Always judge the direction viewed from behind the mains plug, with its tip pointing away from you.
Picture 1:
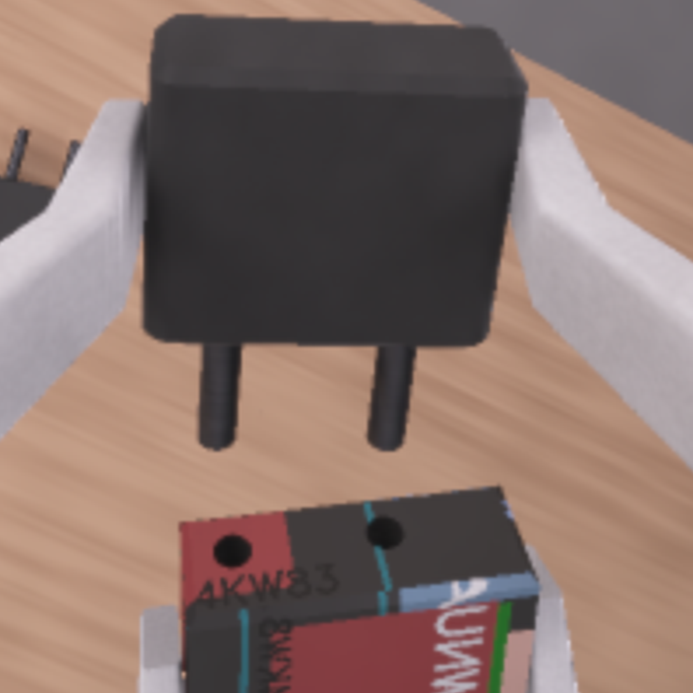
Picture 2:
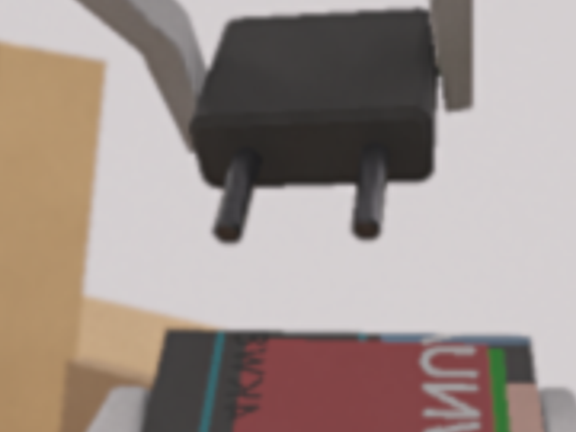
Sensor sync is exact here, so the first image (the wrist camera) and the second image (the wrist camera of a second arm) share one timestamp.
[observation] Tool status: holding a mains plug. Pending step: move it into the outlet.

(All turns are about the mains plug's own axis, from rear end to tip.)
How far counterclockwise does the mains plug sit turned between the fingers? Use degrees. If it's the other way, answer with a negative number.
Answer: 4

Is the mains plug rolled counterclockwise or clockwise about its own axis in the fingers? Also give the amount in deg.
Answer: 4° counterclockwise
